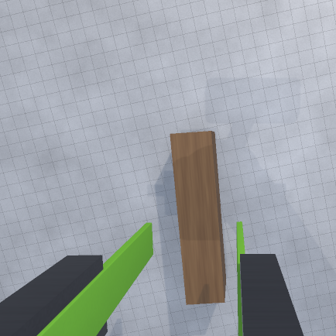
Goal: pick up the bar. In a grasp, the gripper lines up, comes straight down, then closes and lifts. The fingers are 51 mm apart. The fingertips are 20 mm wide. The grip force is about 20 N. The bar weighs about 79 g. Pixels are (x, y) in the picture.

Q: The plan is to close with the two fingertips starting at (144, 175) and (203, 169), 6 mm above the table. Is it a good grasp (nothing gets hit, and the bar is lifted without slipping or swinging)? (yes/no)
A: no
